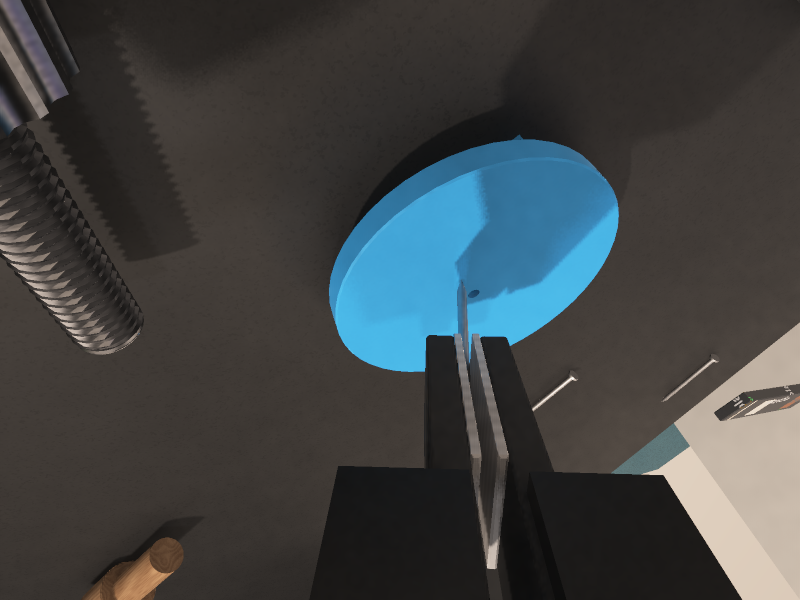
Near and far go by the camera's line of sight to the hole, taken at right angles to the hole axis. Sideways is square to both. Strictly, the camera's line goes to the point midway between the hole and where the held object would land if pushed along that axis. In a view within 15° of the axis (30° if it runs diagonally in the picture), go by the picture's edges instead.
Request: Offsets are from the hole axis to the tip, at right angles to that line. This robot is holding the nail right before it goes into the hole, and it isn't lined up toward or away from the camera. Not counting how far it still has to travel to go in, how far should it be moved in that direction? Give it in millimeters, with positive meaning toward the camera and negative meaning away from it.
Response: -7.8 mm

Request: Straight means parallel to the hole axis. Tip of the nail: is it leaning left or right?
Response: Right.

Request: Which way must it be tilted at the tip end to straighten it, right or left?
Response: left

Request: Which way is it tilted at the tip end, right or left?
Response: right

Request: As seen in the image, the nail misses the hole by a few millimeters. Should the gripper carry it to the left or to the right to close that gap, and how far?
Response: To the right, 1.0 mm
